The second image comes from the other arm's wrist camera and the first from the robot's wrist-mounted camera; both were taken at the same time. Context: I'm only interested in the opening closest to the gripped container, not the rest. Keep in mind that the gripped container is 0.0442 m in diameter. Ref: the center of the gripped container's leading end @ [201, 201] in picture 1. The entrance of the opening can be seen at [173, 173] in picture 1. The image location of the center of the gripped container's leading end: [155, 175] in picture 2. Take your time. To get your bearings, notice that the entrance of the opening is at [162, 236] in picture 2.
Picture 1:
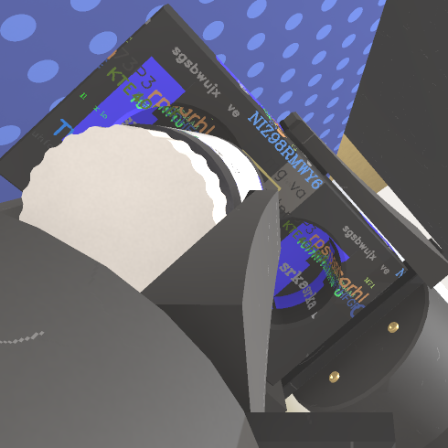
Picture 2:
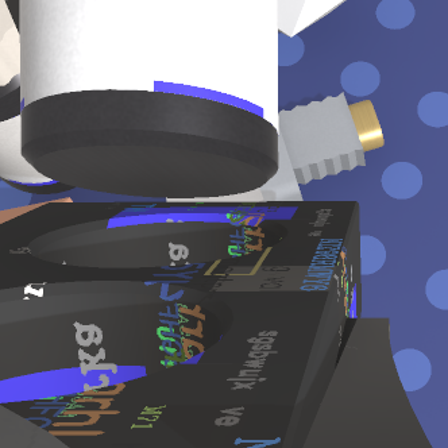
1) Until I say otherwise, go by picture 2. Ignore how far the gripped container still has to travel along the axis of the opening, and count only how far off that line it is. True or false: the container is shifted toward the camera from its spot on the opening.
True

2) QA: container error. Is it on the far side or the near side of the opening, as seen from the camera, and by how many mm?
Near side, 10.7 mm

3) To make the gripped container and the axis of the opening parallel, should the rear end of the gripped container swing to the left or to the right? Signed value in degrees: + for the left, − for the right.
6

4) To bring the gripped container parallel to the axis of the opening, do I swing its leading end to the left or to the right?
Right

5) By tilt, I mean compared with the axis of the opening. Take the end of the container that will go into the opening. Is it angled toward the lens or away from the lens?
Toward the lens

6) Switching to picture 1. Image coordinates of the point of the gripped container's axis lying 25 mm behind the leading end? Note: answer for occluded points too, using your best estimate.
[178, 207]

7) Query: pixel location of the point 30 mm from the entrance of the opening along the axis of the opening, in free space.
[168, 203]

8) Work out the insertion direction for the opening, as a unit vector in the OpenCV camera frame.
[-0.25, -0.37, 0.90]

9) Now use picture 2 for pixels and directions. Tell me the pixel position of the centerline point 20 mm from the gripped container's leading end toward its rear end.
[154, 65]

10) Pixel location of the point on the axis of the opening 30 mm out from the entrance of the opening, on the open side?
[144, 77]

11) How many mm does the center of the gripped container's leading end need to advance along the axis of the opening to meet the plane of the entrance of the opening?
13.5 mm

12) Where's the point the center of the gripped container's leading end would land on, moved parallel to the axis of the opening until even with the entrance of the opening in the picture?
[163, 248]

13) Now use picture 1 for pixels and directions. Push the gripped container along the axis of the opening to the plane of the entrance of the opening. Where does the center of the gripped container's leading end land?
[201, 188]

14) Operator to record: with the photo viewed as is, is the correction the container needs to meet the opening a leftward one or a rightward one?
Leftward

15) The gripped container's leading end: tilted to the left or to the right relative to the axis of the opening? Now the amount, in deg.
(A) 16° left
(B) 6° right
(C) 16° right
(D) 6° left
C

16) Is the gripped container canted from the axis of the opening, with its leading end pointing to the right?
Yes
